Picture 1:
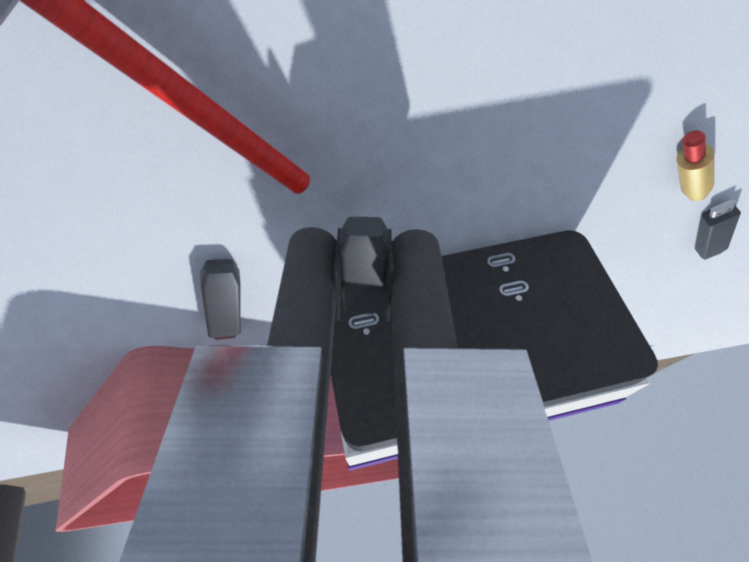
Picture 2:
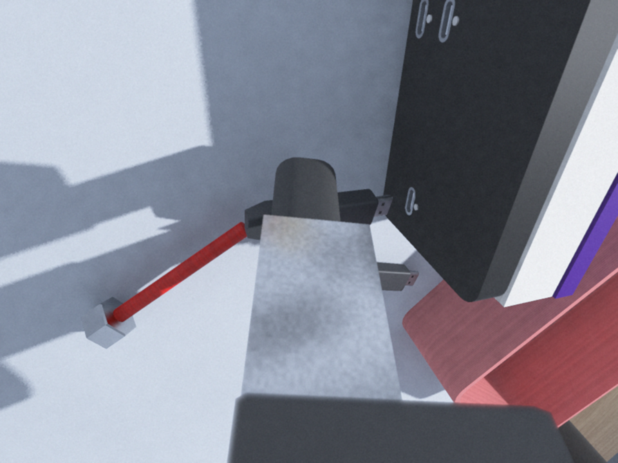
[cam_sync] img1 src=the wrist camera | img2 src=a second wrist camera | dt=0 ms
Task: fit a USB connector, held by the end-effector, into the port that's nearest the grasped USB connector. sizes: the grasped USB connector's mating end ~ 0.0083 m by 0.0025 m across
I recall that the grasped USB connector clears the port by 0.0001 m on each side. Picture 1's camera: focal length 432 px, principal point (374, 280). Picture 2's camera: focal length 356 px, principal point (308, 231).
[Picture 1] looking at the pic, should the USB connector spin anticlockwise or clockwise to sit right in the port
anticlockwise
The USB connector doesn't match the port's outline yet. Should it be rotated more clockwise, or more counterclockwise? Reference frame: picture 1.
It should be rotated more counterclockwise.
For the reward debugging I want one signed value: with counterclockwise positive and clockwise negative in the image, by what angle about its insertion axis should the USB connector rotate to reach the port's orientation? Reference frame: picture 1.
13°
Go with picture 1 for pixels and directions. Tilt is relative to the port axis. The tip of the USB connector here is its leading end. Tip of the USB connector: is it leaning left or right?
Left.
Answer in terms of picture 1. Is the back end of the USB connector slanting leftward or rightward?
It slants rightward.
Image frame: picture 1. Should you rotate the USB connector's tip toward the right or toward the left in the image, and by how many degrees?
Toward the right, 2°
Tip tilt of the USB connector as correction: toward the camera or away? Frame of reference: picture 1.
As correction, the tip should be tilted 4° toward the camera.
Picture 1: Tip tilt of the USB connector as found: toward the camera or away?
As found, the tip is tilted 4° away from the camera.
